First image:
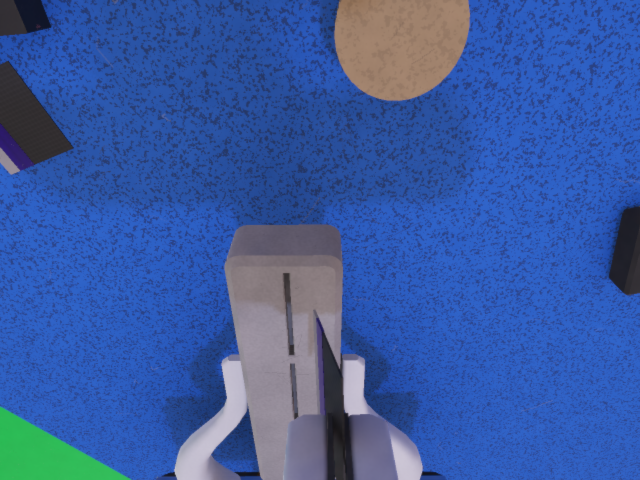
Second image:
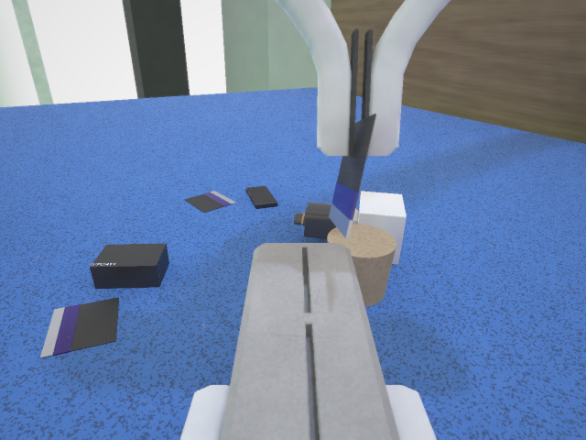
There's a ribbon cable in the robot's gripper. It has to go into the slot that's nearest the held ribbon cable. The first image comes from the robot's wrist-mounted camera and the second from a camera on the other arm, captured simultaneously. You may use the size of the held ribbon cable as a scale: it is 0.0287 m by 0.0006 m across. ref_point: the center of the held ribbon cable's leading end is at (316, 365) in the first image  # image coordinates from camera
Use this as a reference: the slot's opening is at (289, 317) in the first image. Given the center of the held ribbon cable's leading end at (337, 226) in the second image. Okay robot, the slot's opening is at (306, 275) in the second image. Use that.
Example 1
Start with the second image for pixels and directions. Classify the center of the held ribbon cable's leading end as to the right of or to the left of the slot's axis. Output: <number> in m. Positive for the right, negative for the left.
0.007
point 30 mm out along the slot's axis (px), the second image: (308, 166)
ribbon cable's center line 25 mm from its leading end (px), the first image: (342, 444)

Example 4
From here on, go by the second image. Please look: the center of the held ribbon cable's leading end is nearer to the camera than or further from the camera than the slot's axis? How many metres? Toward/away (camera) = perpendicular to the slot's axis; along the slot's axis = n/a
0.000 m
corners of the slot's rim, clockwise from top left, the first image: (283, 273), (289, 273), (294, 355), (289, 355)
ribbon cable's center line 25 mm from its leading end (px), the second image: (359, 124)
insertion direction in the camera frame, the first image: [0.00, -0.56, 0.83]
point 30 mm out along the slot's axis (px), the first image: (279, 423)
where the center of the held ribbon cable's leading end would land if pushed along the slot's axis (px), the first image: (317, 319)
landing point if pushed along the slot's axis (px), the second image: (334, 276)

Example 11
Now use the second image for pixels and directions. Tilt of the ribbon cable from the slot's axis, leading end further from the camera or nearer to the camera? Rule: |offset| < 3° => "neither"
nearer

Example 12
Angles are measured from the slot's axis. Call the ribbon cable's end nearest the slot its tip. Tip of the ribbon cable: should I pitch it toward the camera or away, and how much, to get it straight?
Away, 18°

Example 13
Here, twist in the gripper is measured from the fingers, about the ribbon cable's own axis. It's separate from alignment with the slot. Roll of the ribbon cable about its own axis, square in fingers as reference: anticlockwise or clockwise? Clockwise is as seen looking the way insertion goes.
anticlockwise

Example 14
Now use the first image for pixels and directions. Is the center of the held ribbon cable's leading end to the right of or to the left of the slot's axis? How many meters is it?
right, 0.007 m

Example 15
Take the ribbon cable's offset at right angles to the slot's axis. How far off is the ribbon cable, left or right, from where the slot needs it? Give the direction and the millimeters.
7 mm right
